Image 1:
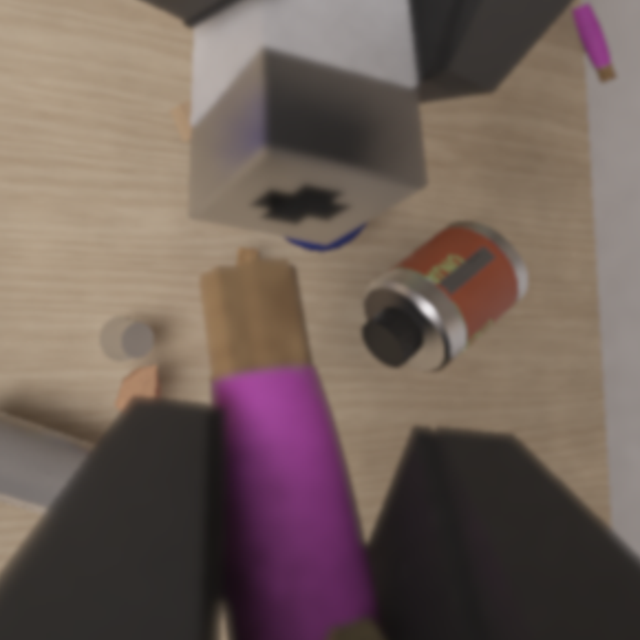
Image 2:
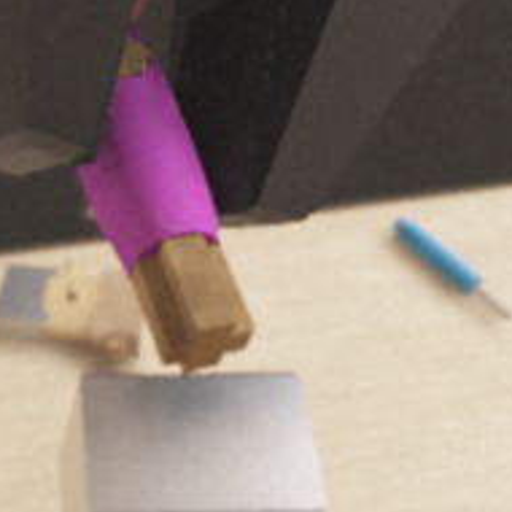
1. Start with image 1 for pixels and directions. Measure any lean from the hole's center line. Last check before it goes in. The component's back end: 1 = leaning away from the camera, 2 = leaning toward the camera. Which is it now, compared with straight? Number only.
1
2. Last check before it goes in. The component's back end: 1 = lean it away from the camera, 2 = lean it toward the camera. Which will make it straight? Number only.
2
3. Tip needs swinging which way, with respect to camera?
Away from the camera.
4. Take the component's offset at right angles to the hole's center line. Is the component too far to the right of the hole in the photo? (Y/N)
N
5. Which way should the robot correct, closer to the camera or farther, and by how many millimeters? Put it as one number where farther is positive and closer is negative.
+1 mm
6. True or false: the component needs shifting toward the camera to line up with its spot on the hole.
False
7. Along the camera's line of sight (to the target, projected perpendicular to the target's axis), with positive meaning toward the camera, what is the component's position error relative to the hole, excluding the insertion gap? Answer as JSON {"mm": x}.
{"mm": 1}
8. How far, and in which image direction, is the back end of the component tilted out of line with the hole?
8° to the right
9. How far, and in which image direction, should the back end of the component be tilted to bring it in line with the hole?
8° to the left
